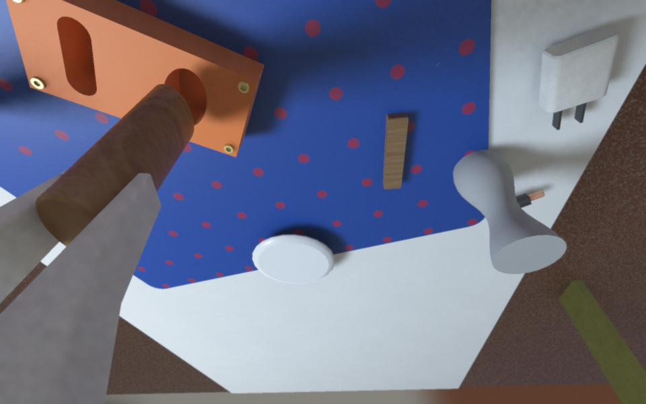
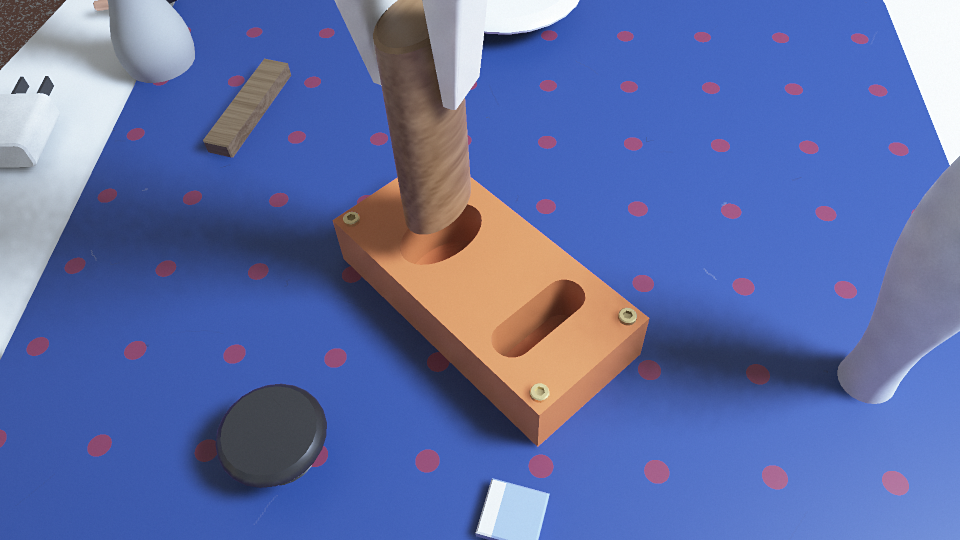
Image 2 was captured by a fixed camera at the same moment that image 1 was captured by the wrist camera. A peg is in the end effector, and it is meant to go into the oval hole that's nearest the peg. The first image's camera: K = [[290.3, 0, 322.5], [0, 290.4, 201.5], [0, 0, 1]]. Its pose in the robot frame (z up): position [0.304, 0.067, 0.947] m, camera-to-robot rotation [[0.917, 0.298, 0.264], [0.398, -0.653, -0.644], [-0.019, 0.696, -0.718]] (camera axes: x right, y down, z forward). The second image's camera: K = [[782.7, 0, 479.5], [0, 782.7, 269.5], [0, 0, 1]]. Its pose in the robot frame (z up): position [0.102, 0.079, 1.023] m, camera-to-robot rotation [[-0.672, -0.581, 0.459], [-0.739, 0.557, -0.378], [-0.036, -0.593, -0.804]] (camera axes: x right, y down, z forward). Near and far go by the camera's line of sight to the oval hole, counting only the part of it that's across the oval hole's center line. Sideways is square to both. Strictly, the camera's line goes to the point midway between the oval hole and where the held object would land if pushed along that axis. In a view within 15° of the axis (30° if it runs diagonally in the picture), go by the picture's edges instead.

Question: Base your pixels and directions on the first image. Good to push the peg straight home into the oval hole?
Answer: No. Twist the peg 19 degrees clockwise, as seen from its tail end. Then guide it straight in.
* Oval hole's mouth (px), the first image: (185, 99)
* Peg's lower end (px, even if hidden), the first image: (173, 114)
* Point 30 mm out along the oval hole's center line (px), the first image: (163, 126)
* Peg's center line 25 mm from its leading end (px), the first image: (153, 140)
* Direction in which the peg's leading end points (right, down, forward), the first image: [0.02, -0.70, 0.72]
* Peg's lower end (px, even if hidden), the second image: (438, 203)
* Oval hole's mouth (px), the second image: (441, 233)
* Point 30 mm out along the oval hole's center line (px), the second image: (434, 179)
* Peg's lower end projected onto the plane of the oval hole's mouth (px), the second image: (442, 232)
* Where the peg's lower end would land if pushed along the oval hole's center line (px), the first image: (185, 100)
